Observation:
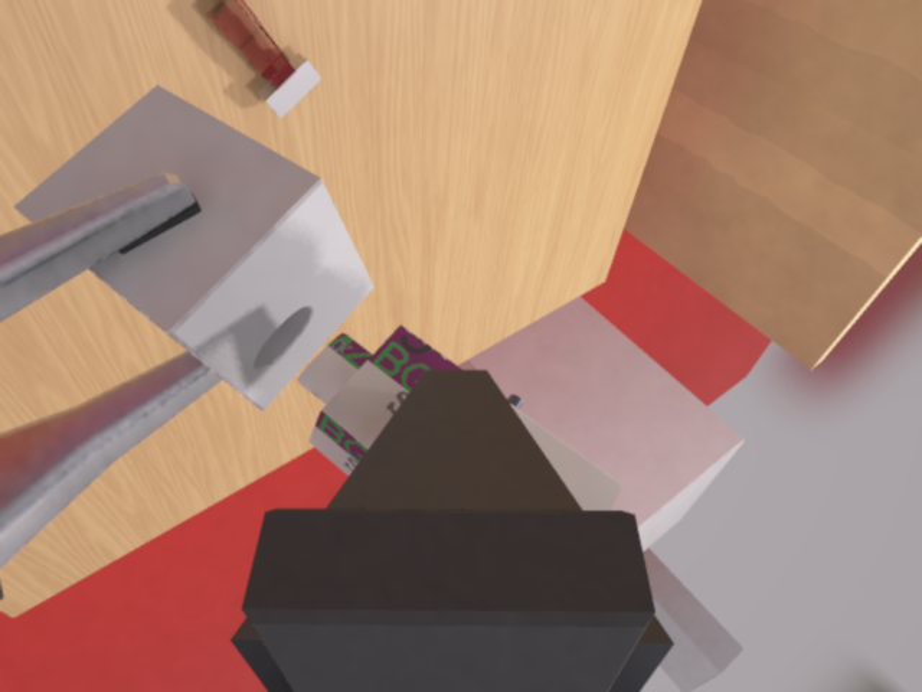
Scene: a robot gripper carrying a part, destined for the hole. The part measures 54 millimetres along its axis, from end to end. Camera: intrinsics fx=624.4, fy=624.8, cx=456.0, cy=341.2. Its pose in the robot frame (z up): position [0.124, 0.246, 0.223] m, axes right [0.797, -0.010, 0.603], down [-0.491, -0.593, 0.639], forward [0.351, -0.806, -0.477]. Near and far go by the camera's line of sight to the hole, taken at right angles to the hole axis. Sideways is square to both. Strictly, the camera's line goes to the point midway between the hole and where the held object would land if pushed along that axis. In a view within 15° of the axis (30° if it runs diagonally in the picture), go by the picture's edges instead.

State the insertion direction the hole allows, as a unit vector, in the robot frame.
[-0.25, 0.00, -0.97]

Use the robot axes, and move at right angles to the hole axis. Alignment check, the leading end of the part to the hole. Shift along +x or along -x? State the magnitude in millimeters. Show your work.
Move toward the bottom of the picture ≈ 1.2 mm, along [-0.91, -0.35, 0.23]
Move to the far side ≈ 2.2 mm, along [0.34, -0.94, -0.09]
x: 1.2 × -0.91 + 2.2 × 0.34 = -0.3 mm
=> 0.3 mm -x

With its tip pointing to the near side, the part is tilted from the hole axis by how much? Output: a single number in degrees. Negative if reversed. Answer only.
20

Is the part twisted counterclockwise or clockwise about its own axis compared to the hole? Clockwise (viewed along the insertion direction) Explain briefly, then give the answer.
Across its tip, its midline runs from (298, 378) to (342, 334)
Matched to the hole, that would run from (297, 381) to (342, 330)
So it's rolled about 19° clockwise
=> Clockwise

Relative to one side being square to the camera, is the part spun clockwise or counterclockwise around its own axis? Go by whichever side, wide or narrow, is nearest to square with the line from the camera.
Clockwise

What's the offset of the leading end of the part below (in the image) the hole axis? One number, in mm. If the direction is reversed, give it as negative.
-1.2

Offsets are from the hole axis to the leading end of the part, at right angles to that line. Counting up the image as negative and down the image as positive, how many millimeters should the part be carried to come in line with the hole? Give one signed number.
+1.2 mm

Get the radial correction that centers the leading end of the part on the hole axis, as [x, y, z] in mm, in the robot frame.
[-0.4, -2.5, 0.1]

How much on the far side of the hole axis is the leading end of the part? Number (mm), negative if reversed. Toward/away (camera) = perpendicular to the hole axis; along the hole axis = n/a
-2.2

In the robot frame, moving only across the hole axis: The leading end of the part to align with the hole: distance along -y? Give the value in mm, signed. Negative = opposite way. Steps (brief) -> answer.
Move toward the bottom of the picture ≈ 1.2 mm, along [-0.91, -0.35, 0.23]
Move to the far side ≈ 2.2 mm, along [0.34, -0.94, -0.09]
y: 1.2 × -0.35 + 2.2 × -0.94 = -2.5 mm
=> 2.5

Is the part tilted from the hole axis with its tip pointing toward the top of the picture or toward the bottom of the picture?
Up

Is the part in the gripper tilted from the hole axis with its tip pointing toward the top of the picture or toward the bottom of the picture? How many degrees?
2° up

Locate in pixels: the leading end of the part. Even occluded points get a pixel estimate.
(320, 355)

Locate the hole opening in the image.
(284, 338)

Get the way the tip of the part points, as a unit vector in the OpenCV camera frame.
[-0.79, -0.61, 0.04]

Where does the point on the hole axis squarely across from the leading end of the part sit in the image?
(321, 365)

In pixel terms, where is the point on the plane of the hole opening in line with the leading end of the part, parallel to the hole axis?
(282, 328)
